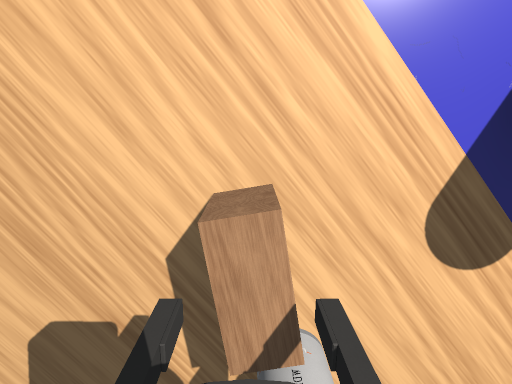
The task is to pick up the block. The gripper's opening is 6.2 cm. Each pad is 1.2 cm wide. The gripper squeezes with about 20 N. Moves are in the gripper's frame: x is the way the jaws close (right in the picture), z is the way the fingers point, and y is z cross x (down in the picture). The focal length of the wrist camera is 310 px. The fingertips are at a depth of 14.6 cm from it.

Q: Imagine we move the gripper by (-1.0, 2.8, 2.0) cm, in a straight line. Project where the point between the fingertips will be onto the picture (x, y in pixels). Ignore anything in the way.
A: (230, 334)

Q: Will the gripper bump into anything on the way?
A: Yes.
